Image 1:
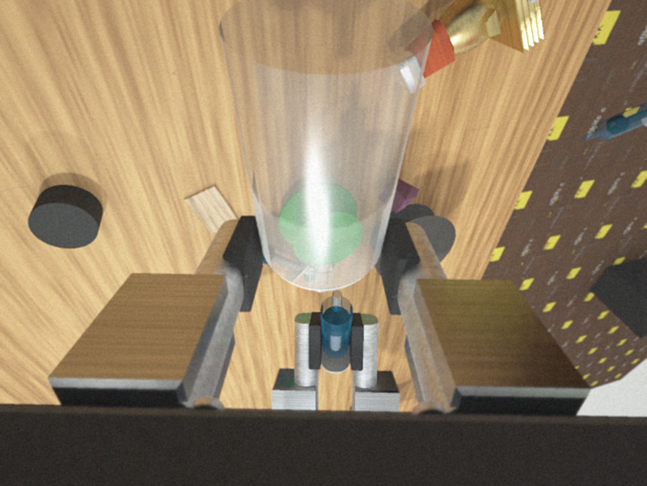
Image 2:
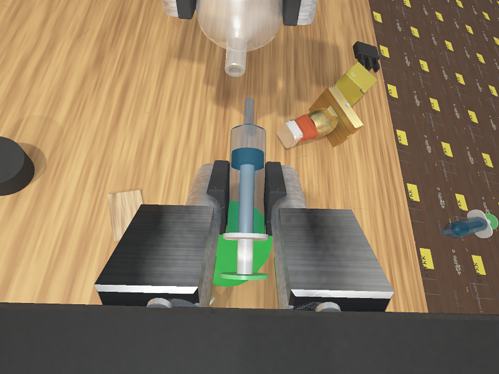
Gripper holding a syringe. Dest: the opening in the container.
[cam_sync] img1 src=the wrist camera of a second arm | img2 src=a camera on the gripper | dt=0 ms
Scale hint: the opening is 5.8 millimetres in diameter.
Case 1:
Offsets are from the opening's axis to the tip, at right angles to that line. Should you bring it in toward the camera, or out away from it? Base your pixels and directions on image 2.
In toward the camera

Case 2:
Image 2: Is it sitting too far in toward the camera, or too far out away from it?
Too far out away from it

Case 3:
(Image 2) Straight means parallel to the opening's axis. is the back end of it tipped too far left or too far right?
right

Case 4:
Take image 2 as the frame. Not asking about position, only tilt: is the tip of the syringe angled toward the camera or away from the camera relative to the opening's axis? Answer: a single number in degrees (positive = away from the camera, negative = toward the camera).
-1

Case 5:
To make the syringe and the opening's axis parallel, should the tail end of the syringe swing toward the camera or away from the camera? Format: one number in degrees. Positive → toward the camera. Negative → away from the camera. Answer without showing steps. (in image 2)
+1

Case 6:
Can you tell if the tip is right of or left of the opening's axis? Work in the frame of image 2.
Right

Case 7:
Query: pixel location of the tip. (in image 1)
[337, 293]

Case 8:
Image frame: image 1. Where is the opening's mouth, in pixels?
[320, 282]

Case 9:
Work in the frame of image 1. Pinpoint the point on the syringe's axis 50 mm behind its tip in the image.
[335, 336]

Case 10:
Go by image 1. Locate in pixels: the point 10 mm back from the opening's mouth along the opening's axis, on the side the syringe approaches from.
[320, 294]

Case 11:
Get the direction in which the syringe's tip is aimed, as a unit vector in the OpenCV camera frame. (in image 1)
[-0.02, -0.60, -0.80]

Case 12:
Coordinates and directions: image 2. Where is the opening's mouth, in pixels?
[235, 71]

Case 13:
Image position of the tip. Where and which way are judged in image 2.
[249, 99]

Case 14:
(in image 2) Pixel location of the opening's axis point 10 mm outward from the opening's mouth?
[233, 90]

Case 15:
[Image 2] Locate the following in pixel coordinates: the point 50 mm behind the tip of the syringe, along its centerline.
[246, 207]

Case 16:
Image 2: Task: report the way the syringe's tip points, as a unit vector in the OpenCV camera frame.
[0.03, -0.97, 0.23]

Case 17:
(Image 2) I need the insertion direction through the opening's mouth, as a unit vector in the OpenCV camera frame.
[0.06, -0.97, 0.25]

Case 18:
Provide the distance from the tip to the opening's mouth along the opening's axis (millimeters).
13 mm

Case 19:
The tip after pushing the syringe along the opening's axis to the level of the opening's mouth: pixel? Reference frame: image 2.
[250, 75]

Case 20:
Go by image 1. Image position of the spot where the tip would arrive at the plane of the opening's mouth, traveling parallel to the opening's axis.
[338, 278]

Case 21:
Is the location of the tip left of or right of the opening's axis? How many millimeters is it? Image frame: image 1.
Right, 7 mm

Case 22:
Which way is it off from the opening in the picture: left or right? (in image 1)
Right
